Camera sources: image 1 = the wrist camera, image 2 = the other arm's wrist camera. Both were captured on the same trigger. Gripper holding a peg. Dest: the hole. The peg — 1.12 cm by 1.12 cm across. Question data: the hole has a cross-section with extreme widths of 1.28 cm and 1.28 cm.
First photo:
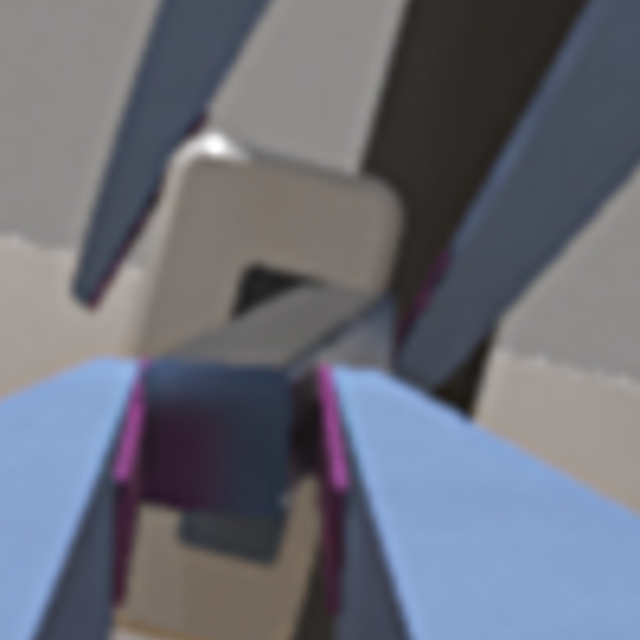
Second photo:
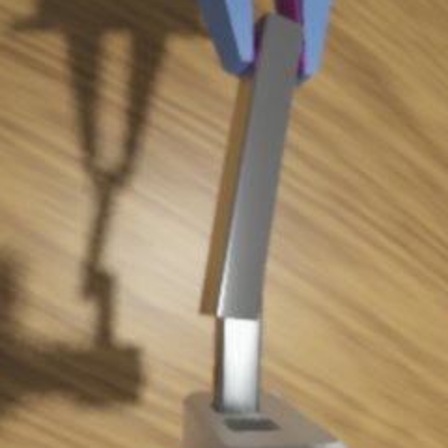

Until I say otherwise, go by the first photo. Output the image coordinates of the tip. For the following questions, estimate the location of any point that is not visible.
(343, 335)
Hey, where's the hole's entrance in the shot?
(280, 321)
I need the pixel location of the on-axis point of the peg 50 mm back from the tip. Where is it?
(273, 390)
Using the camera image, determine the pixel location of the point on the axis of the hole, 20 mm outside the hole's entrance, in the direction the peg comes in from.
(281, 327)
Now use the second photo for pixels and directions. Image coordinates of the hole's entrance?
(251, 424)
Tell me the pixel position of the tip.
(227, 317)
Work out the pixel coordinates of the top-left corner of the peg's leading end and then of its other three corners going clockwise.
(196, 314), (214, 314), (259, 322), (238, 321)
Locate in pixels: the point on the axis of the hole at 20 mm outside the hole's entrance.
(254, 343)
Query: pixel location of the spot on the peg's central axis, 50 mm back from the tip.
(259, 119)
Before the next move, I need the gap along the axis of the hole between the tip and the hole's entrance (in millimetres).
26 mm
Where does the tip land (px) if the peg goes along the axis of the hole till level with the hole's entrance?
(224, 426)
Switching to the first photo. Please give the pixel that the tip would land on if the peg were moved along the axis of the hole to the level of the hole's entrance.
(335, 327)
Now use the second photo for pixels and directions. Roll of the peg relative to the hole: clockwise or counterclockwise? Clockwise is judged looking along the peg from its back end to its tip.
Counterclockwise
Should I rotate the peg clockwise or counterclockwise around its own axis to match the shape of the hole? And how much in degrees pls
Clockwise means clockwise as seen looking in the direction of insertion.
Clockwise, 12°
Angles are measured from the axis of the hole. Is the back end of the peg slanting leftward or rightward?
It slants rightward.
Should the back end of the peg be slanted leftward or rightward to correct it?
It should be slanted leftward.
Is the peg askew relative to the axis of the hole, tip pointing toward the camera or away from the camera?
Toward
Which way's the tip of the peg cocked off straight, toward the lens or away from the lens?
Toward
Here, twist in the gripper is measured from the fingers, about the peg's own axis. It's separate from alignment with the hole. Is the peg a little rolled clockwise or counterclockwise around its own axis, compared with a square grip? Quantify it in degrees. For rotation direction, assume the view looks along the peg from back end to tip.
0°
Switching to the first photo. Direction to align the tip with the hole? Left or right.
Left
